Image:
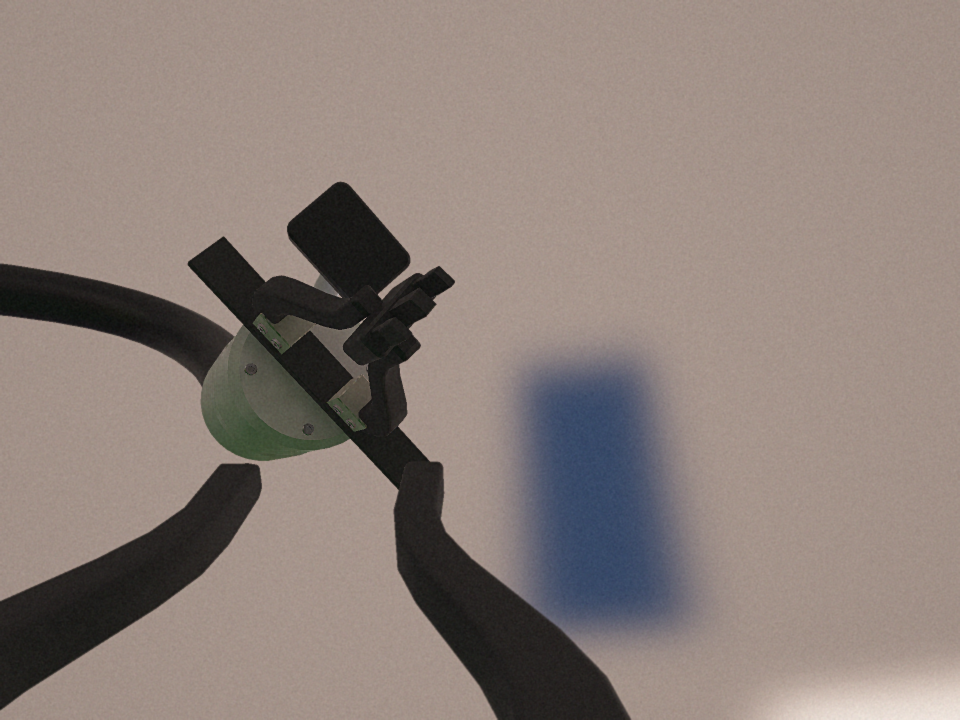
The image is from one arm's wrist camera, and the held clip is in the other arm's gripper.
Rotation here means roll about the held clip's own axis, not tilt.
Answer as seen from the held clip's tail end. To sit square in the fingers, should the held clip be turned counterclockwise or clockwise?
counterclockwise
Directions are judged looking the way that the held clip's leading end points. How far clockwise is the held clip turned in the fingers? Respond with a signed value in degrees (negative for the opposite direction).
+7
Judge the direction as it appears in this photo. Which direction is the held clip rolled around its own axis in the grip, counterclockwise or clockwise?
counterclockwise
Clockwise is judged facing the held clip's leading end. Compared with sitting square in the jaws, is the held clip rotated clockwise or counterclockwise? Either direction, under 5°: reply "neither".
counterclockwise
